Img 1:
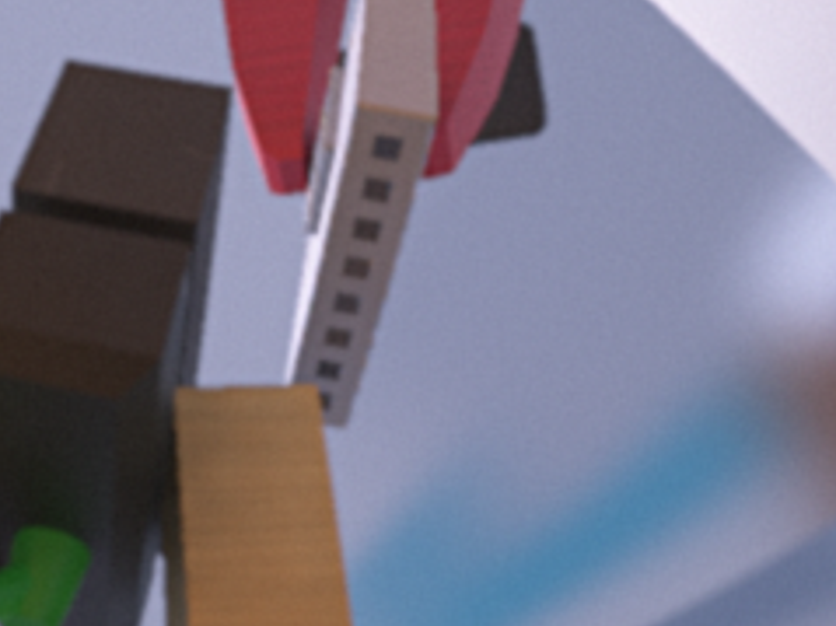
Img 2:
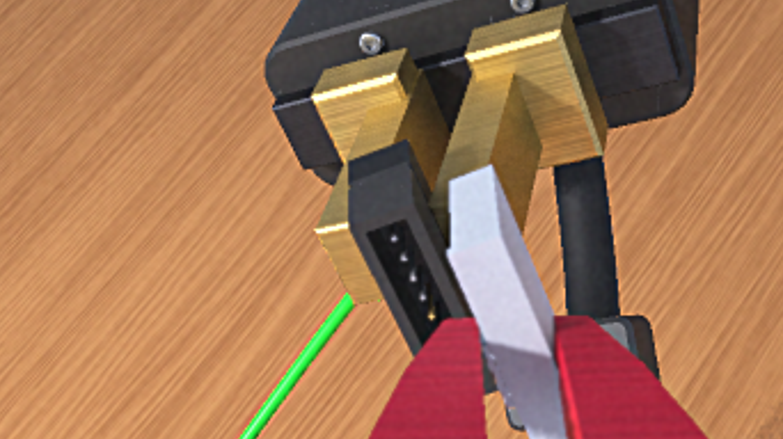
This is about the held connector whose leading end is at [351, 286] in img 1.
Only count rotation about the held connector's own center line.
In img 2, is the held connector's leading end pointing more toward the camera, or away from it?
Away

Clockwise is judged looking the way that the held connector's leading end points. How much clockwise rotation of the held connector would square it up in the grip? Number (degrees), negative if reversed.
21

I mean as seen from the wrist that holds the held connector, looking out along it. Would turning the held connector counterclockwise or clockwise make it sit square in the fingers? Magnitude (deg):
Clockwise, 21 degrees

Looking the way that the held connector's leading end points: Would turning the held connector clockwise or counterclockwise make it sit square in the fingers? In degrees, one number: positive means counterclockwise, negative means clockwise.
-21
